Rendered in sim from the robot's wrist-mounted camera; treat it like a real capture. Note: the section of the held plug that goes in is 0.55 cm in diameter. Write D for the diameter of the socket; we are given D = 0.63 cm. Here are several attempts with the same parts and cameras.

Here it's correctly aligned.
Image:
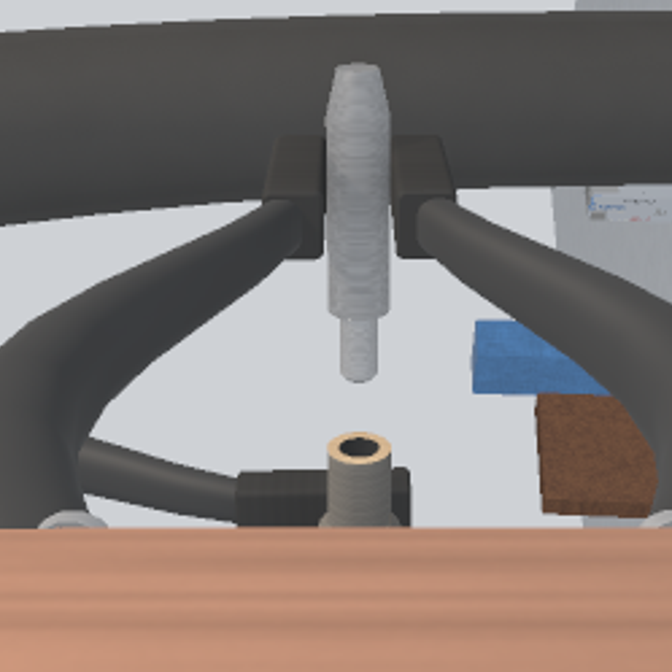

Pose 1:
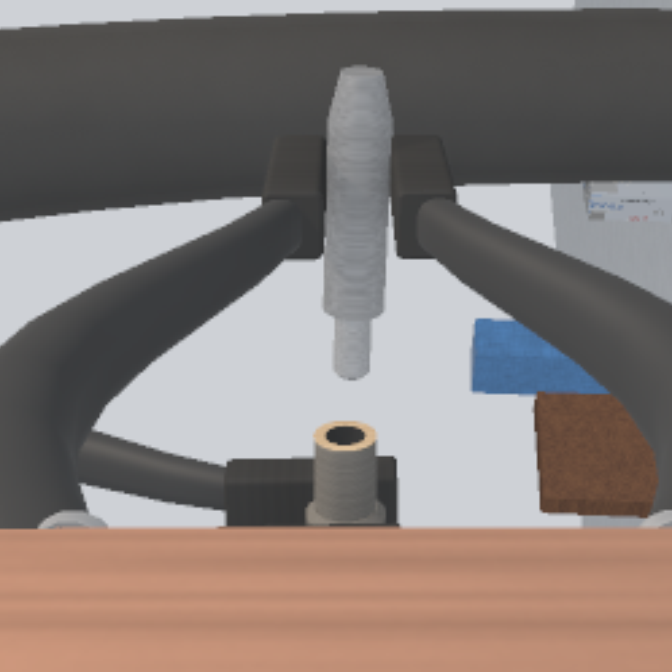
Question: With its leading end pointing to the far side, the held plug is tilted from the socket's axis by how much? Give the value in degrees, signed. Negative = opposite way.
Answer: 3

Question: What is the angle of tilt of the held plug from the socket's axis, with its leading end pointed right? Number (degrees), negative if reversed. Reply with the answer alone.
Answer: -2
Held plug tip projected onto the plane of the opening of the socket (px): x=351, y=439
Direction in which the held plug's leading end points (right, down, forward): [-0.03, 0.95, 0.32]
